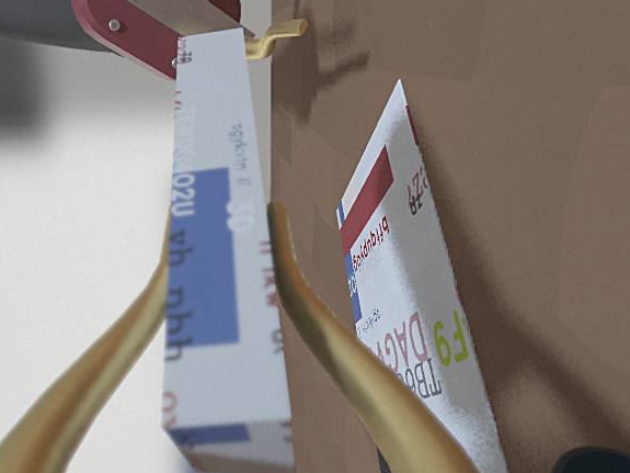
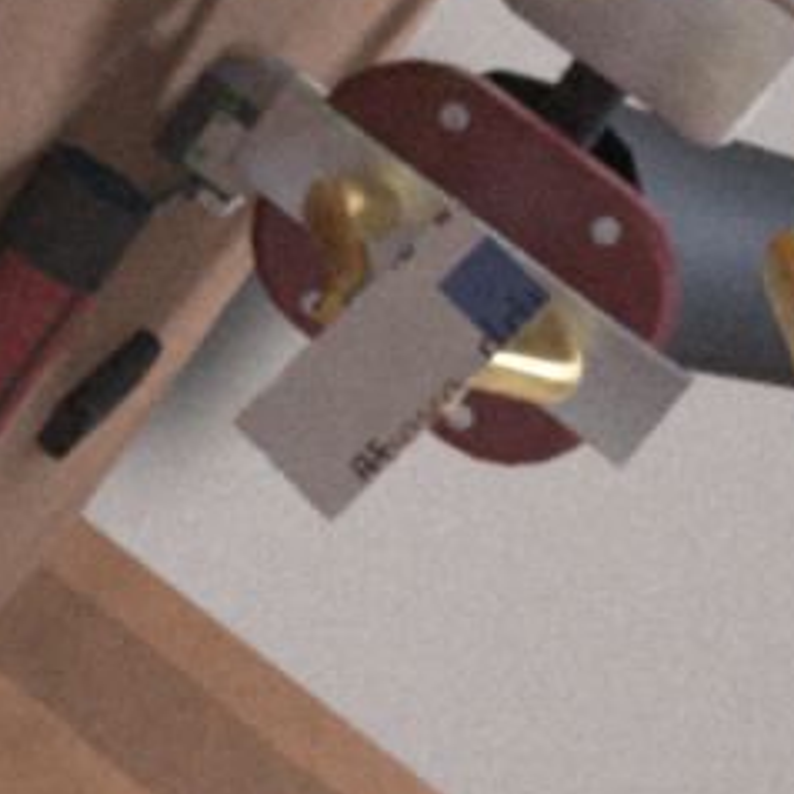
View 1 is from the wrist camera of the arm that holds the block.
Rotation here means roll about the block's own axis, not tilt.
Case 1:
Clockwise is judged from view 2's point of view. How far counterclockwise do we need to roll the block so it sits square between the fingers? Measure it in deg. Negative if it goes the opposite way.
7.3
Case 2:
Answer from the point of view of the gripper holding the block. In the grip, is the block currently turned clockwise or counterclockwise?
Counterclockwise
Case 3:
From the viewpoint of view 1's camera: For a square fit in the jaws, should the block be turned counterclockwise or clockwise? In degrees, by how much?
Clockwise, 7.3 degrees
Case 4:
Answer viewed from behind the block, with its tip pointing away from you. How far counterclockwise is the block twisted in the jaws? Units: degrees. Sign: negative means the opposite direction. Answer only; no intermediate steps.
7.3
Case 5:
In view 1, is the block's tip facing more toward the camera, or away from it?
Away
